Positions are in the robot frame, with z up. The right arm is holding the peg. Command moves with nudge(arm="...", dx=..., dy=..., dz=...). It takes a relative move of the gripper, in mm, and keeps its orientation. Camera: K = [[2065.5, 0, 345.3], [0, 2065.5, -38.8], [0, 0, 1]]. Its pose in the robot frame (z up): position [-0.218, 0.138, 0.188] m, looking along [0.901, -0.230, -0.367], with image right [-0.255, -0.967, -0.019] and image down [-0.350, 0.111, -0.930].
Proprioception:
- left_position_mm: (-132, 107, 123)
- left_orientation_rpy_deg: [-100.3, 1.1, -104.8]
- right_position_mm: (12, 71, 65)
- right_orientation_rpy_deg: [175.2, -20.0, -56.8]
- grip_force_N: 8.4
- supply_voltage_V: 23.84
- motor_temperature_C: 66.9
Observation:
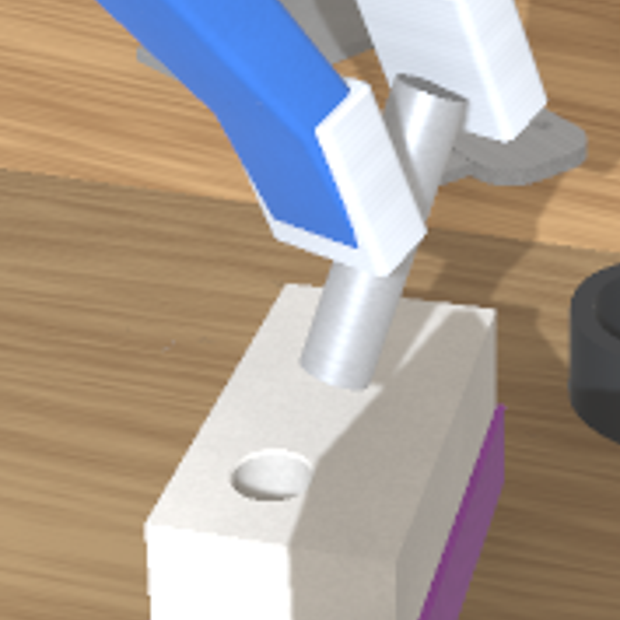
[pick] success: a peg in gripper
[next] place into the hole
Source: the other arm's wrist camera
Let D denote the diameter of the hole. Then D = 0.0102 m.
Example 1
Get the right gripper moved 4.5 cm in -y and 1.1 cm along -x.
nudge(arm="right", dx=-11, dy=-45, dz=0)
